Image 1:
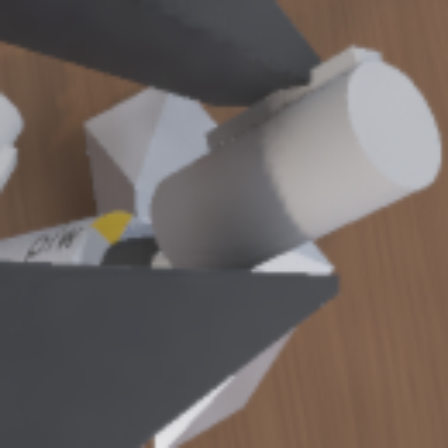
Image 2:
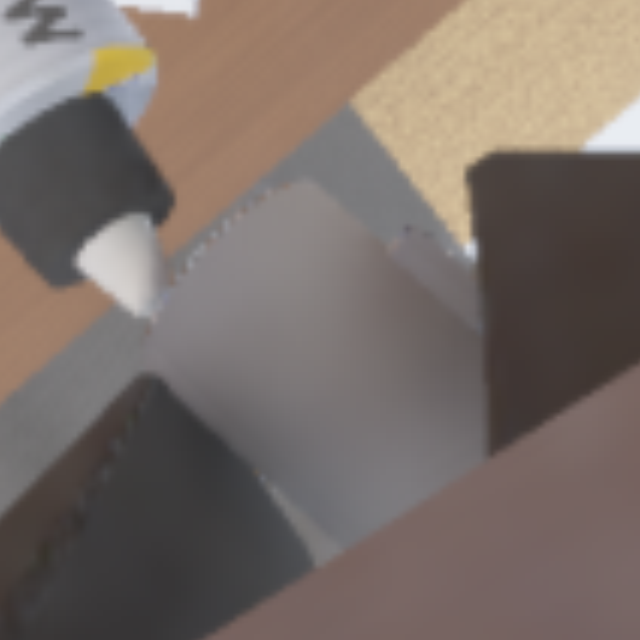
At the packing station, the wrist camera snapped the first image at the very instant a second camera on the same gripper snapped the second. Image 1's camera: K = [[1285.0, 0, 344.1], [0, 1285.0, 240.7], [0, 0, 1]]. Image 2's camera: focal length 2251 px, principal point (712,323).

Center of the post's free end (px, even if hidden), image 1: (192,265)
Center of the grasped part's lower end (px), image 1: (196,228)
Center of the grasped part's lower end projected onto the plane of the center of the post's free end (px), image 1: (188,230)
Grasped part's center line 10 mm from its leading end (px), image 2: (345,378)
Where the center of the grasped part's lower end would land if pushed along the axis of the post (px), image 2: (214,255)
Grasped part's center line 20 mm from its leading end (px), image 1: (302,173)
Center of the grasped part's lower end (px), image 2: (229,275)
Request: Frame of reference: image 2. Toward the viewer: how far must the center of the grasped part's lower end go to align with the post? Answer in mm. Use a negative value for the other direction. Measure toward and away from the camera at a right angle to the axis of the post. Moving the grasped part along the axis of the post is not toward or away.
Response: -1
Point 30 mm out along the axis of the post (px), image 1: (369,230)
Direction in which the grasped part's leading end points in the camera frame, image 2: [-0.75, -0.64, 0.14]
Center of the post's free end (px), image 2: (159,302)
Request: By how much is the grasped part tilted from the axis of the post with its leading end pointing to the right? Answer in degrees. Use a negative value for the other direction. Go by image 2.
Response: -10
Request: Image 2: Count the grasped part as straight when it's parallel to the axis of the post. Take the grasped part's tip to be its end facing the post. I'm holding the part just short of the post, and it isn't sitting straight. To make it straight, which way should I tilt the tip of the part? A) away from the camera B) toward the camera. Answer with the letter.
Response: B
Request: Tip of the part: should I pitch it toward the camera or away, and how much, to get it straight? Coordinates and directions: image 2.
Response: Toward, 3°
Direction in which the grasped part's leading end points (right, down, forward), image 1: [-0.71, 0.33, 0.62]
